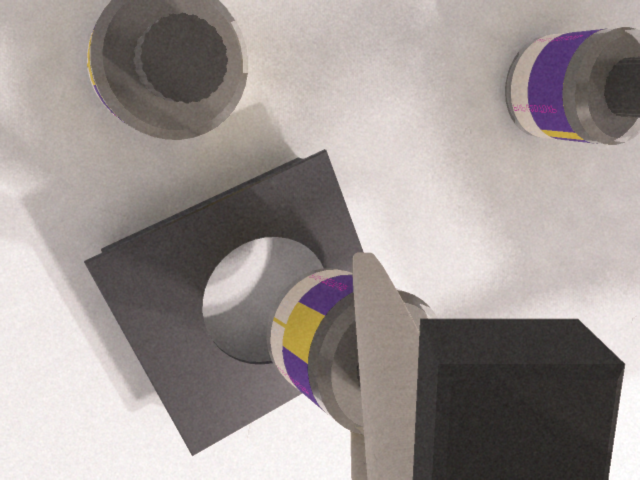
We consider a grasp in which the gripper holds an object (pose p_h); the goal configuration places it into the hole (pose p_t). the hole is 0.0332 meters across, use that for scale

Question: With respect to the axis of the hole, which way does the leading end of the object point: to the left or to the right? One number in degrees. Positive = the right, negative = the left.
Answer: -3.8
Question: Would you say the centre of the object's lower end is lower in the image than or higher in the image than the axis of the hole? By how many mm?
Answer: lower, 4.2 mm
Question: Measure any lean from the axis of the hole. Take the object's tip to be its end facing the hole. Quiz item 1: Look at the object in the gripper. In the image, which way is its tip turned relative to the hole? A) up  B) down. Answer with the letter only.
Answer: B
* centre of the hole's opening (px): [269, 302]
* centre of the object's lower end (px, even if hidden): [321, 327]
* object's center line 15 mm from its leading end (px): [350, 343]
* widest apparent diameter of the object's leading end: 106 px
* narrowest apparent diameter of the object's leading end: 92 px
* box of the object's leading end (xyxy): [271, 275, 367, 378]
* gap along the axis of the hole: 10.2 mm
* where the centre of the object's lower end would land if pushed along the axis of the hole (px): [306, 313]
